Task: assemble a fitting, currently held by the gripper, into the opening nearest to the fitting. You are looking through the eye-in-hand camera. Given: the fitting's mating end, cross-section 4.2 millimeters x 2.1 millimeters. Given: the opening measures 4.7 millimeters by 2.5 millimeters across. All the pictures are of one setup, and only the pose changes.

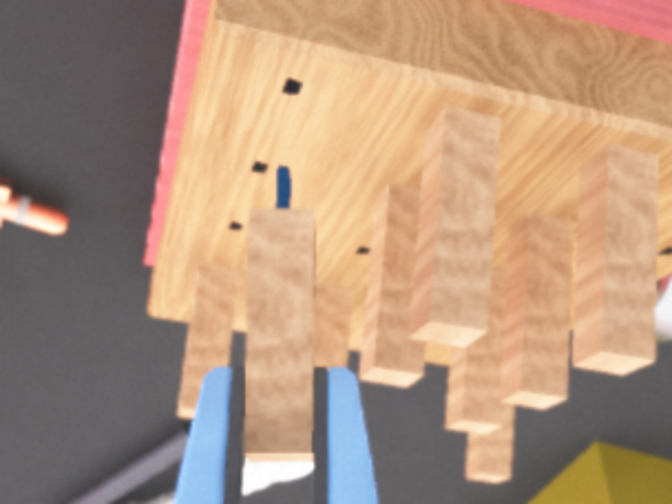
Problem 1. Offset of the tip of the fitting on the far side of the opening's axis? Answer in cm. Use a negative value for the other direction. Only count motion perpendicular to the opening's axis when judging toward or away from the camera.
-0.18
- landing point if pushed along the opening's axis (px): (294, 81)

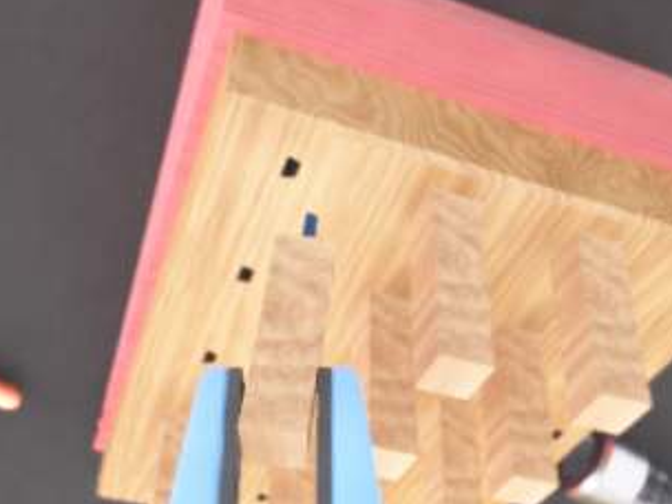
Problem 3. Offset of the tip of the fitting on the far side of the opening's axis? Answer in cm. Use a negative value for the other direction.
0.05
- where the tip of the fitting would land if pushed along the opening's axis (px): (314, 172)

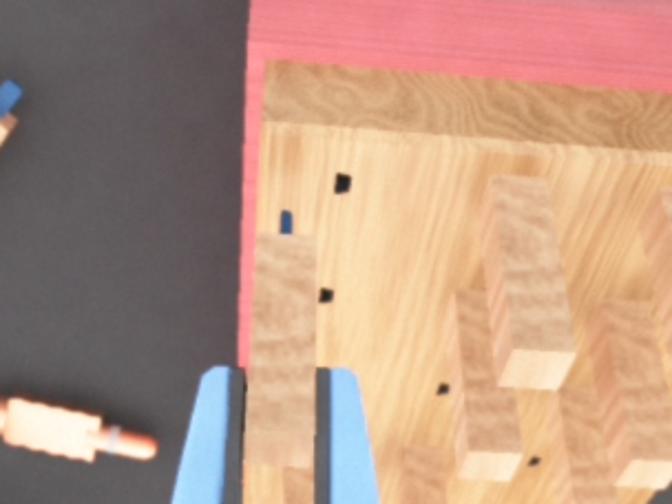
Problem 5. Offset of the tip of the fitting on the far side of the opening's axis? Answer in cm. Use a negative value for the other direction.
0.13
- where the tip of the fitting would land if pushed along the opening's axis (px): (287, 188)

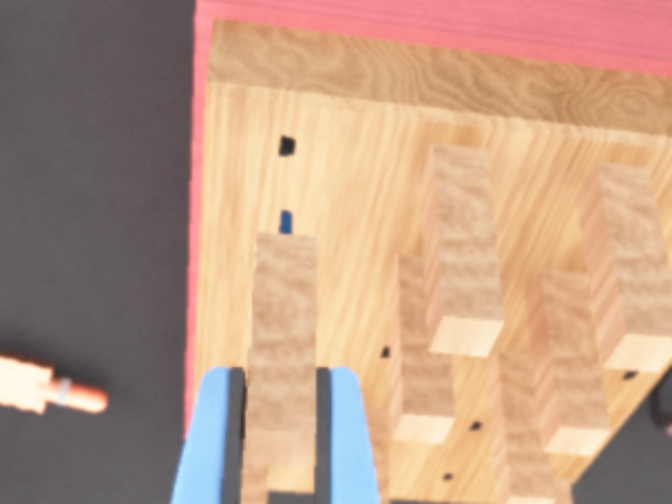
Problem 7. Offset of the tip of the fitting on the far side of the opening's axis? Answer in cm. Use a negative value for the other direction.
0.22
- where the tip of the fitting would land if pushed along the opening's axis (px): (288, 156)

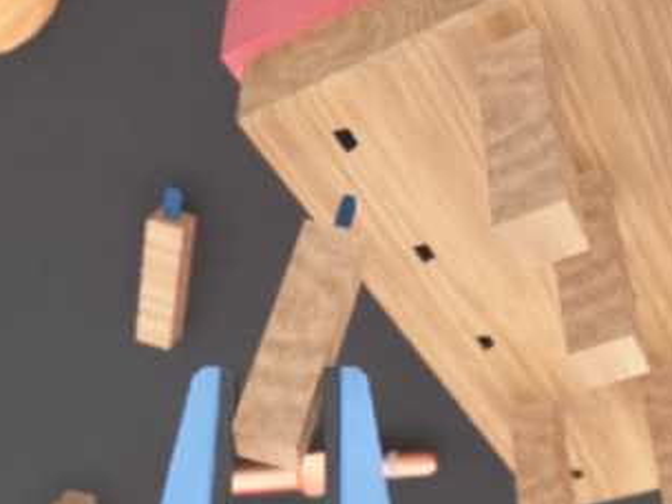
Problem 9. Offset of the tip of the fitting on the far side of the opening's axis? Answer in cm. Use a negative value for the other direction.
0.45
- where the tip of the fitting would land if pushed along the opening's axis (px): (351, 162)

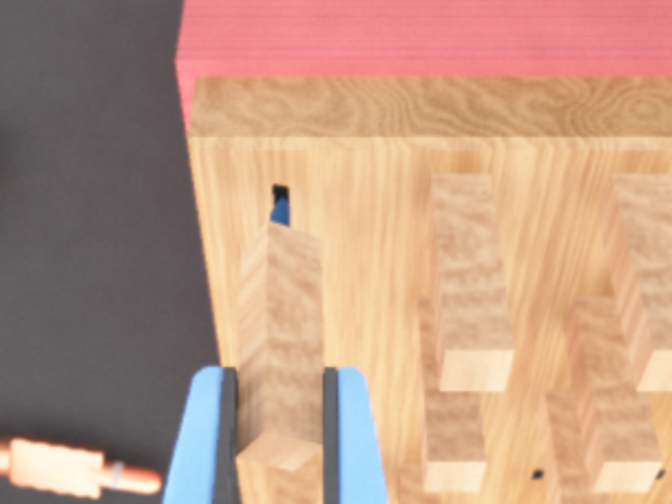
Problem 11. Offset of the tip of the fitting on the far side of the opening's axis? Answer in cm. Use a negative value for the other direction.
0.00
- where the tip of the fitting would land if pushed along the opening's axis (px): (281, 195)

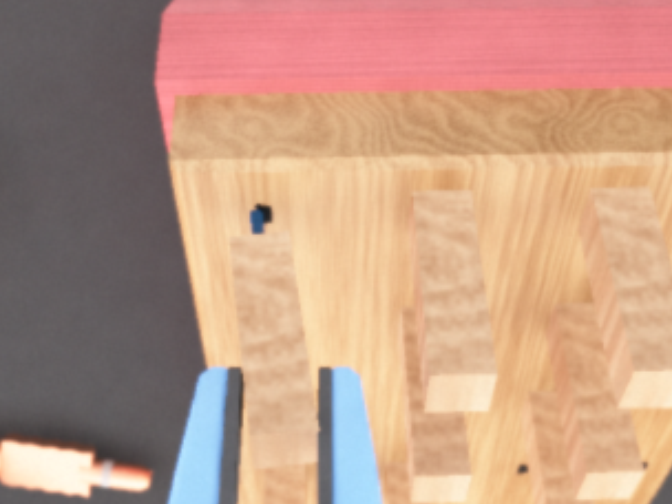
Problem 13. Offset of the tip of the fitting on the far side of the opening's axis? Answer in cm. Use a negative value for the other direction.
0.01
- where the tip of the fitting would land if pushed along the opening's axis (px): (255, 214)
